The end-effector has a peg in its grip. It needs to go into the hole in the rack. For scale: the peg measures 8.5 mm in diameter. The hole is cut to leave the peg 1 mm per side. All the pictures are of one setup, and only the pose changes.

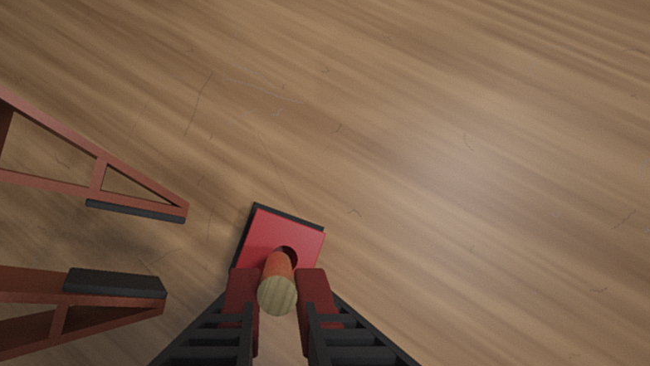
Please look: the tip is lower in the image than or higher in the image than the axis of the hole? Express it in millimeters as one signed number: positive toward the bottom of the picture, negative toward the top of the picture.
0.0
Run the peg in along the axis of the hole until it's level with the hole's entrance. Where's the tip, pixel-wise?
(277, 259)

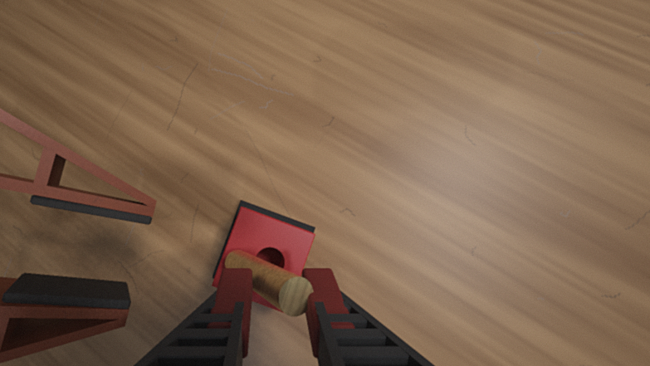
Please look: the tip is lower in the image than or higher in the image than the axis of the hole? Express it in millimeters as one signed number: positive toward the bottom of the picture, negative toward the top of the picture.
-0.5
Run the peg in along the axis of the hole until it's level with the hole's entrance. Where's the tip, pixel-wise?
(238, 260)

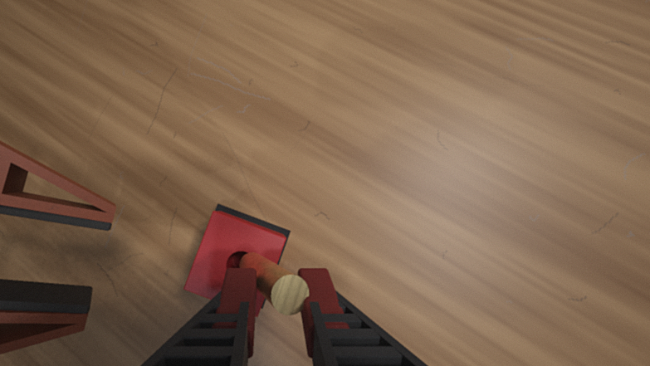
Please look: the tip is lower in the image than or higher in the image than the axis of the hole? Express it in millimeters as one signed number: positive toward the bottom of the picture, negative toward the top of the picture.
-1.0
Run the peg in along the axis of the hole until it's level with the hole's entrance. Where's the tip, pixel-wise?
(252, 263)

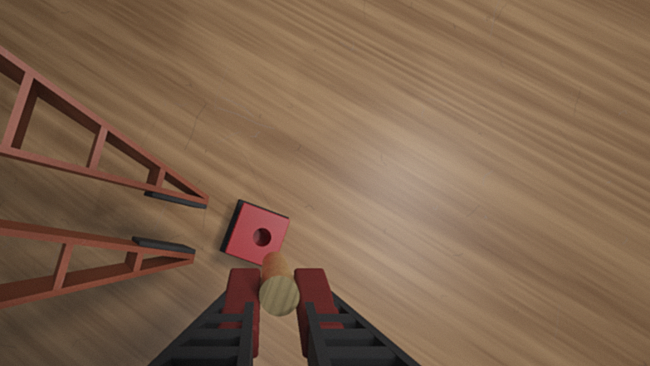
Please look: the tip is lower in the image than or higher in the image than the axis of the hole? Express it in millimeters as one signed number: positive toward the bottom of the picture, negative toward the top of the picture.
5.2
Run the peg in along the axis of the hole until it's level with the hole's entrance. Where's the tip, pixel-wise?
(257, 246)

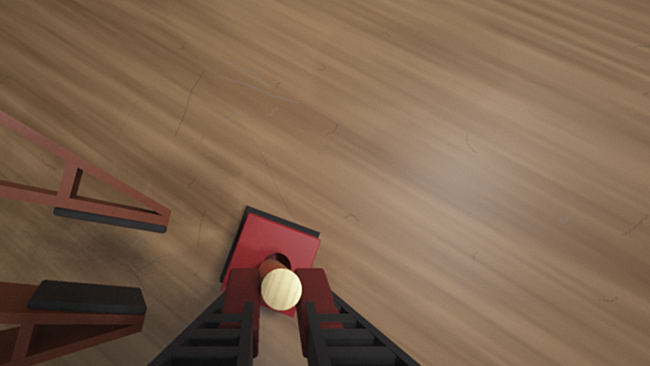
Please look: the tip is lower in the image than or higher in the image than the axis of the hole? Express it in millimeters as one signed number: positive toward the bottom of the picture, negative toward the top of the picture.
0.6
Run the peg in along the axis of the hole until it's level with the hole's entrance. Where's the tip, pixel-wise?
(270, 269)

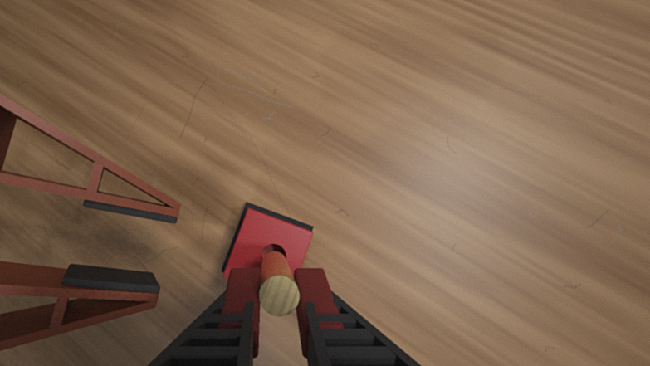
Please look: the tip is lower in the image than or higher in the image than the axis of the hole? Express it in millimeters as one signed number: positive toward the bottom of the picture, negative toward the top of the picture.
0.0
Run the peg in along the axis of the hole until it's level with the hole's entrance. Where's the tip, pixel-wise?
(273, 256)

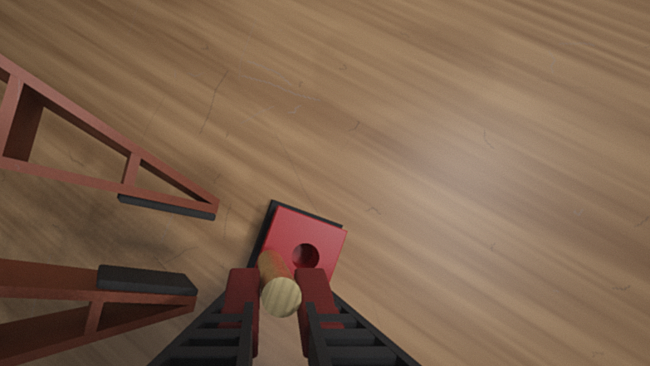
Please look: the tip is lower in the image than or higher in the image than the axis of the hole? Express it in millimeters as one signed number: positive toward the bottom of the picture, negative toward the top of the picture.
0.3
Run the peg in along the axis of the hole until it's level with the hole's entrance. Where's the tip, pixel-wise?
(269, 257)

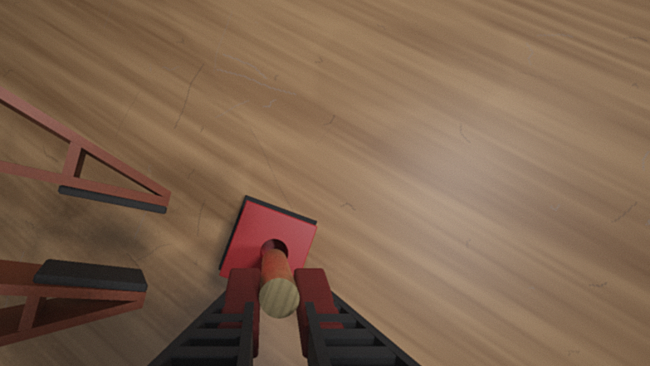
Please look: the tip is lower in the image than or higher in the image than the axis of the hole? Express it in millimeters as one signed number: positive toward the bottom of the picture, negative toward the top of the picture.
1.9
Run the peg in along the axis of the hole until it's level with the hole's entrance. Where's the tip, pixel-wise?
(274, 258)
